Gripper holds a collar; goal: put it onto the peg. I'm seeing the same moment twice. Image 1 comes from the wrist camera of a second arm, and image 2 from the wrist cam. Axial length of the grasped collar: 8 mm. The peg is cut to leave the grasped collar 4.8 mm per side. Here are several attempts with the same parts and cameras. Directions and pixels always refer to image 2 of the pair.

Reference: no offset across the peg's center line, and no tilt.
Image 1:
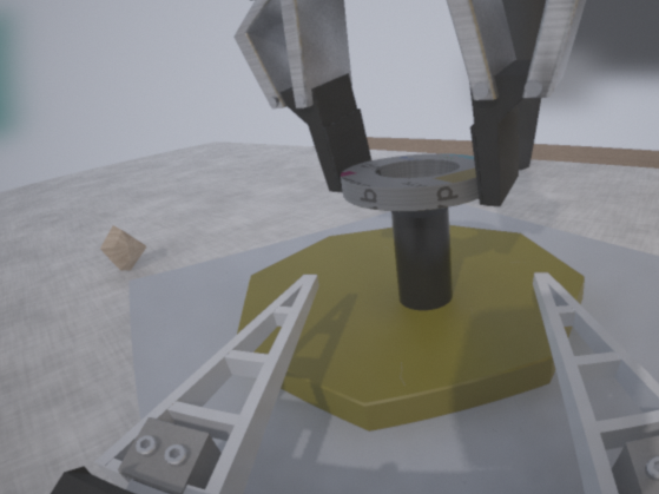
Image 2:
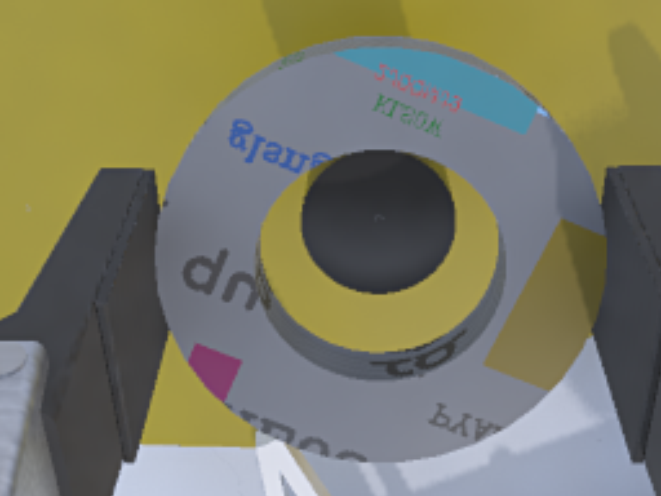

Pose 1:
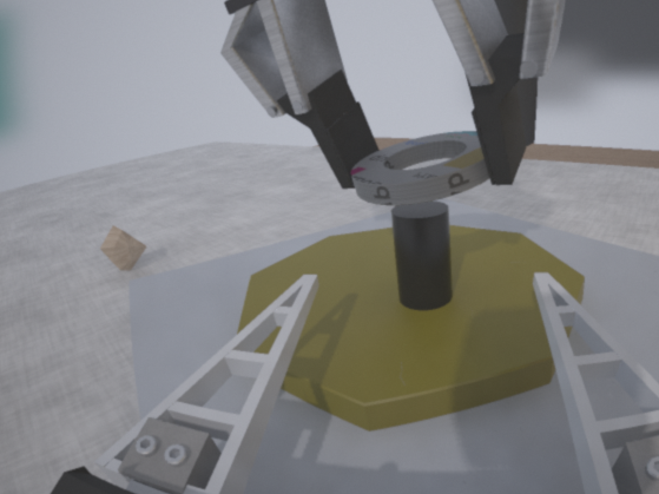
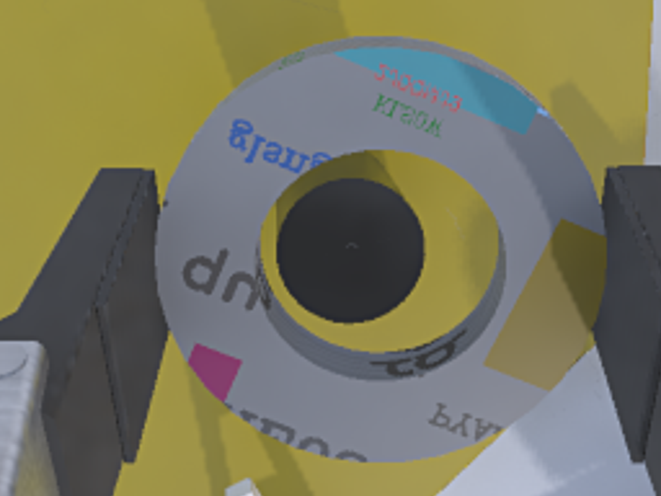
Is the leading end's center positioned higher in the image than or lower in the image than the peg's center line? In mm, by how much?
higher, 4 mm
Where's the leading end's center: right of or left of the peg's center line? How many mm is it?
right, 3 mm
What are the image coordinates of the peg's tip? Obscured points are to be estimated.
(351, 251)
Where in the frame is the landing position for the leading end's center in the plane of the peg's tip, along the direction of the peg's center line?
(369, 224)

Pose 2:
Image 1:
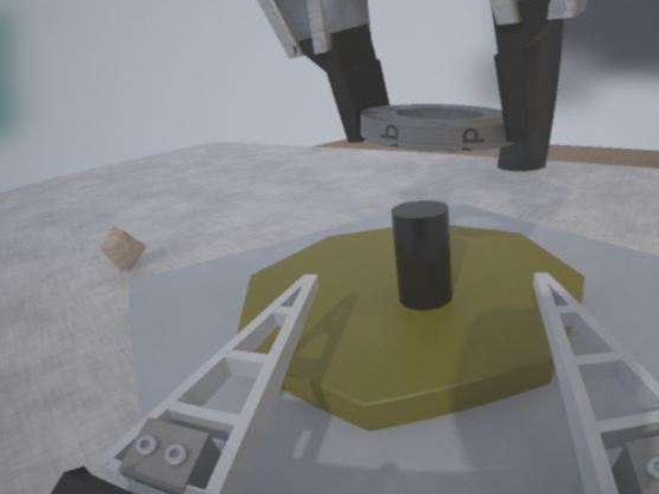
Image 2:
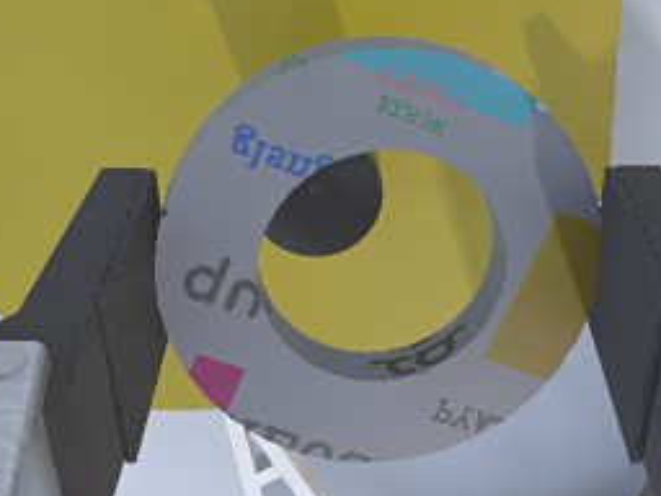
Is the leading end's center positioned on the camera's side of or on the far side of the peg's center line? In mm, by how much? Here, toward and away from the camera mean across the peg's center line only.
camera's side, 3 mm
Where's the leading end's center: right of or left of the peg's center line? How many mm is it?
right, 9 mm
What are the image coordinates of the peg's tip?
(314, 194)
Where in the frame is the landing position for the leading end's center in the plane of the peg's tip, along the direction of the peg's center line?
(369, 176)
